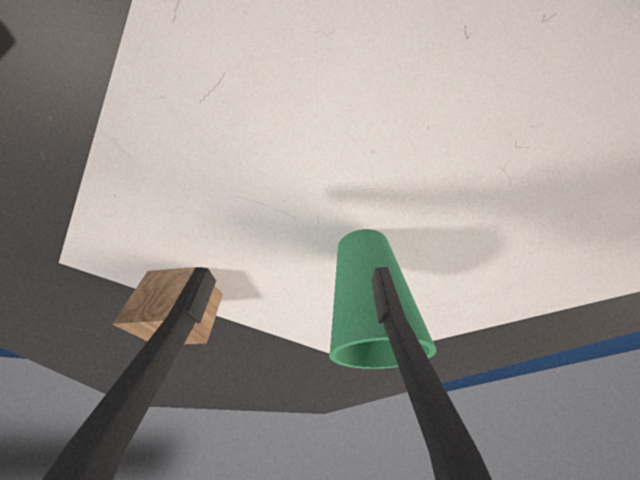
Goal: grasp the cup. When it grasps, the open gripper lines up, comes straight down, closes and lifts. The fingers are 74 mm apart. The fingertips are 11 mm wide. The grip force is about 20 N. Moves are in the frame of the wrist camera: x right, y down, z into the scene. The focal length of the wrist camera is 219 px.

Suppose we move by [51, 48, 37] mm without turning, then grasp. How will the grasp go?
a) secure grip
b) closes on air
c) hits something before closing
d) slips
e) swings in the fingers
a

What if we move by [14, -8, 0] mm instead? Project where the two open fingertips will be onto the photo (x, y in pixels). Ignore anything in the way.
[242, 255] and [402, 255]

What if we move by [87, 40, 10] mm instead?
[393, 348] and [539, 349]

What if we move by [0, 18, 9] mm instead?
[221, 307] and [368, 308]

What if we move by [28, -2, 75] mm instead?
[292, 256] and [384, 256]

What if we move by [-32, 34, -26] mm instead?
[82, 385] and [298, 386]

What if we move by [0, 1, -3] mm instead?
[209, 276] and [374, 276]

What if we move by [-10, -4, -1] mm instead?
[190, 264] and [351, 265]
